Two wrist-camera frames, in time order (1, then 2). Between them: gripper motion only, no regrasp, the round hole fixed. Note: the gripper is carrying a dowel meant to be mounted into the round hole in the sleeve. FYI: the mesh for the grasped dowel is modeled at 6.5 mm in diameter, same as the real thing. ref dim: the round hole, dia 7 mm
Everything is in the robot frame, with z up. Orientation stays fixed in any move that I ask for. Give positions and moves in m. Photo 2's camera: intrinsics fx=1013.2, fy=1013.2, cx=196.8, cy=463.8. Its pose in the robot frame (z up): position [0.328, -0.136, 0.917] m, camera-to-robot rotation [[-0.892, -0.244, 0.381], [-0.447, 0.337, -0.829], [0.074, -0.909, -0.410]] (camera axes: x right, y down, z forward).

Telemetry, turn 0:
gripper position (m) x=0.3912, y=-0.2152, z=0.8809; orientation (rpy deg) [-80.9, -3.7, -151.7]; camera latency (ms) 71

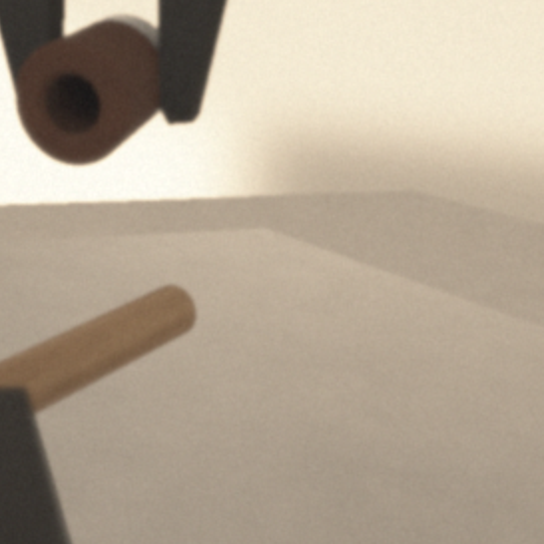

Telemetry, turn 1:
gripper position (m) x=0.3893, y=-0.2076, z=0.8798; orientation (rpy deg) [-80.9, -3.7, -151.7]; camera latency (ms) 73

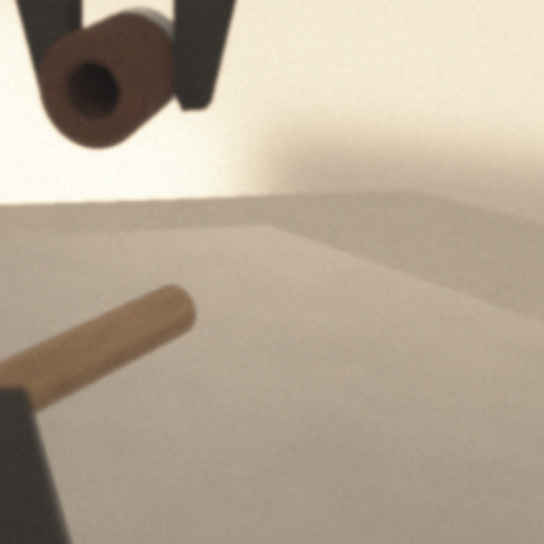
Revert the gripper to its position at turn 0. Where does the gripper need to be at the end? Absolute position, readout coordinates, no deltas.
x=0.3912, y=-0.2152, z=0.8809
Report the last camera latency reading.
73 ms
